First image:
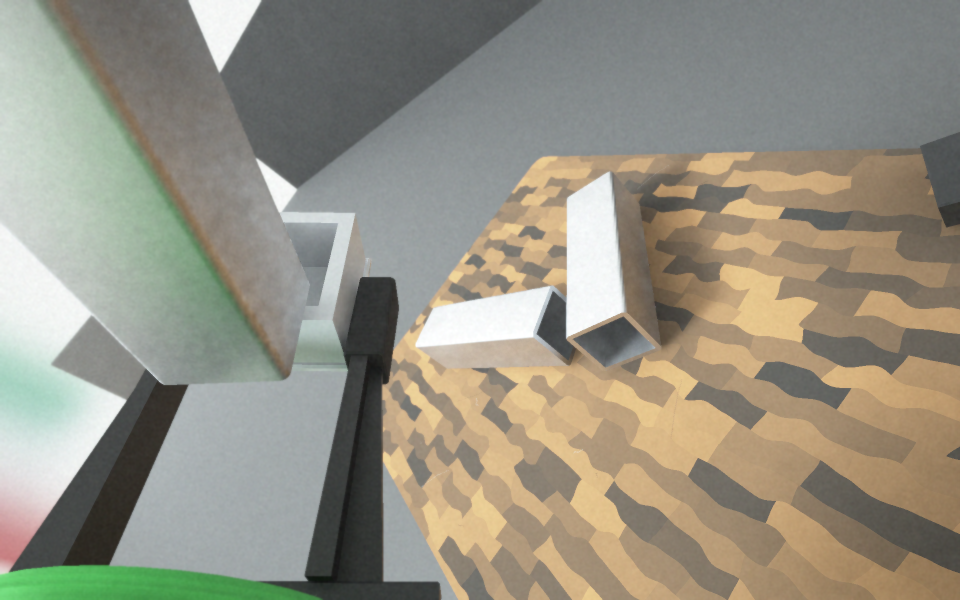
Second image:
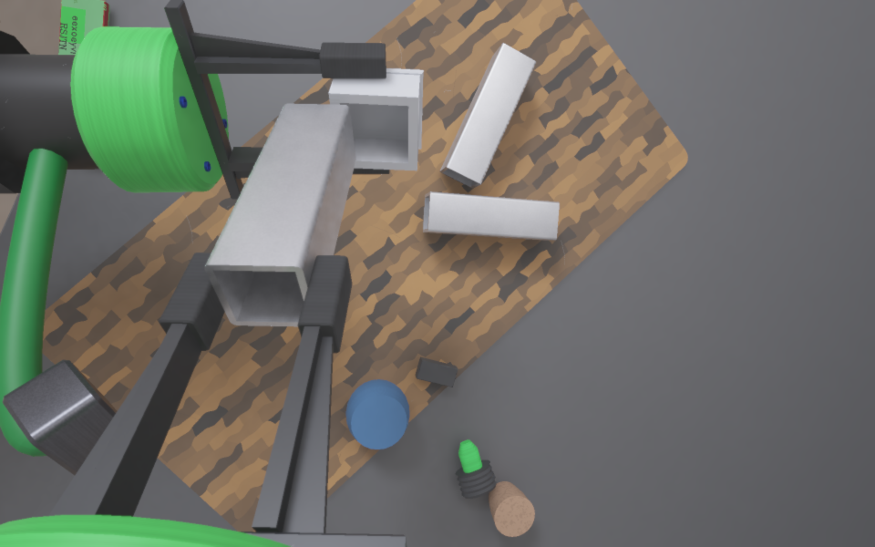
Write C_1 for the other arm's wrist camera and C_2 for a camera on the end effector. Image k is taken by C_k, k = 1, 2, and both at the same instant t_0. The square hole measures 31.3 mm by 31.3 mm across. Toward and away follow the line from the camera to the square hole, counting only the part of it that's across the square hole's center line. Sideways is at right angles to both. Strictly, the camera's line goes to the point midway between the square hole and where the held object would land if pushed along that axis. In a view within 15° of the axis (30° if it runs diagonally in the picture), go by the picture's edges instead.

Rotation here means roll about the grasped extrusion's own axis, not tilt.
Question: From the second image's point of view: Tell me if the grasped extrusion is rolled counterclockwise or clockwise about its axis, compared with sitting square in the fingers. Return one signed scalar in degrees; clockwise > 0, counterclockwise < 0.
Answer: 0
